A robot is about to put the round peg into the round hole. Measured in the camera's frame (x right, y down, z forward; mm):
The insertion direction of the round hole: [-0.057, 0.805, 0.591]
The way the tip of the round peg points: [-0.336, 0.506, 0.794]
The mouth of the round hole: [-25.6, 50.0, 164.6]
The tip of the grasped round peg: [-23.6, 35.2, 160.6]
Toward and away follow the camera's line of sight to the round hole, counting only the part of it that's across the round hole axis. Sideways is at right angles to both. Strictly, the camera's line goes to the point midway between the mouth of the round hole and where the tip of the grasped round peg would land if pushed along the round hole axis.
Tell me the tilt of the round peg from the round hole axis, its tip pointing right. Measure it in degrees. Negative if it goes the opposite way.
-13
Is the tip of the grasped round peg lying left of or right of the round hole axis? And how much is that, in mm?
Right, 2.0 mm
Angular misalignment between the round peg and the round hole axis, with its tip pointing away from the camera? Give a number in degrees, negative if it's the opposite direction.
23
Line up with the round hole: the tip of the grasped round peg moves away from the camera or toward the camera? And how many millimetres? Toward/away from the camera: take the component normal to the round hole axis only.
Toward, 5.3 mm
